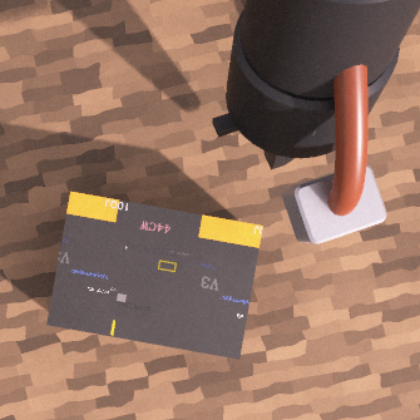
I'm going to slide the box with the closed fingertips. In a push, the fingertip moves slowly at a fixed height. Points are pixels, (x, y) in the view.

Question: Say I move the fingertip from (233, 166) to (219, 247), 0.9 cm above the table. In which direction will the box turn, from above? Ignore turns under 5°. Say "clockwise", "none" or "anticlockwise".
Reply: clockwise

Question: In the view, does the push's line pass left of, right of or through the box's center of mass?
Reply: Right of it

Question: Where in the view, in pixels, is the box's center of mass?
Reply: (151, 272)

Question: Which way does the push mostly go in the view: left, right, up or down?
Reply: down
